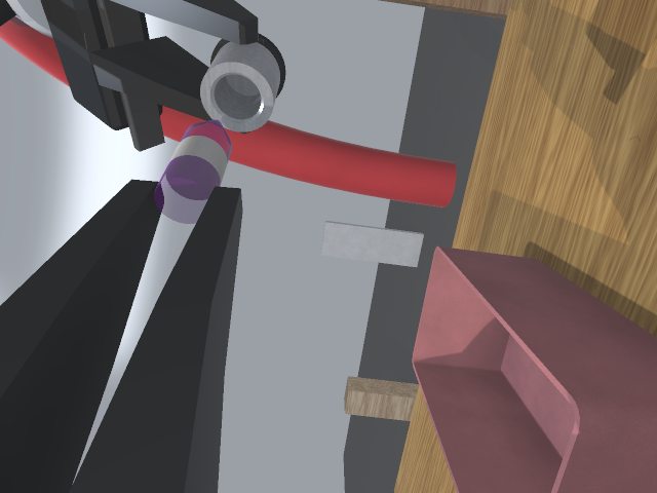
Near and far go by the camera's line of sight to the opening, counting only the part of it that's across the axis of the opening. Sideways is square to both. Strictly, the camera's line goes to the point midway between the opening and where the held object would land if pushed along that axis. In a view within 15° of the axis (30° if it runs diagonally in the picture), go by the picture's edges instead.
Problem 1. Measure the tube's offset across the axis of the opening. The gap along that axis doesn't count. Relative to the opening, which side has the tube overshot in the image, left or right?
Left
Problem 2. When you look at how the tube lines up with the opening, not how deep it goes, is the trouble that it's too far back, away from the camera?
Yes
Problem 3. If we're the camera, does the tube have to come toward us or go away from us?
toward us
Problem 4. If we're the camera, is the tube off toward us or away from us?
away from us
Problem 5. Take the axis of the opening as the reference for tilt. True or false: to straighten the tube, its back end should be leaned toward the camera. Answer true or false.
false
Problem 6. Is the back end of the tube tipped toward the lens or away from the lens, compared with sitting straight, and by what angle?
Toward the lens, 2°
